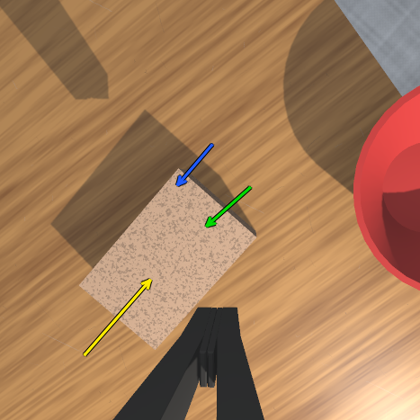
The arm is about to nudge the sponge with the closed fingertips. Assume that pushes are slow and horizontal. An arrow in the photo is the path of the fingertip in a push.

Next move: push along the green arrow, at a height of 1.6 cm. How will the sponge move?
It slides along with almost no turn.
